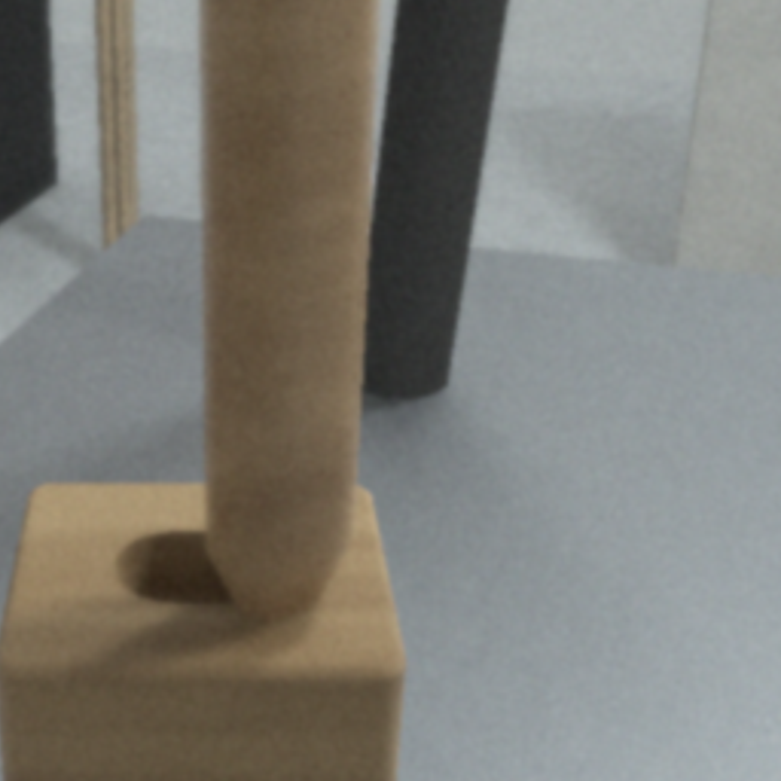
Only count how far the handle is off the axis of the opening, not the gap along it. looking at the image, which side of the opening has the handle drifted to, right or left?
right

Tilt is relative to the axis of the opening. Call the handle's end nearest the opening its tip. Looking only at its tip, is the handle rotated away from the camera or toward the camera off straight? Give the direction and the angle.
Away from the camera, 2°

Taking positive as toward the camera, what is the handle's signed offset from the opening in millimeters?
+3.3 mm

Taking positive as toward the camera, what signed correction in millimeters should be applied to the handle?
-3.3 mm

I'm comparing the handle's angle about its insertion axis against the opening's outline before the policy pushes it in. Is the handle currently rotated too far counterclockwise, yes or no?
Yes.

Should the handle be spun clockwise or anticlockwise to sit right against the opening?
clockwise

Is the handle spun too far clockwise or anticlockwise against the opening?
anticlockwise
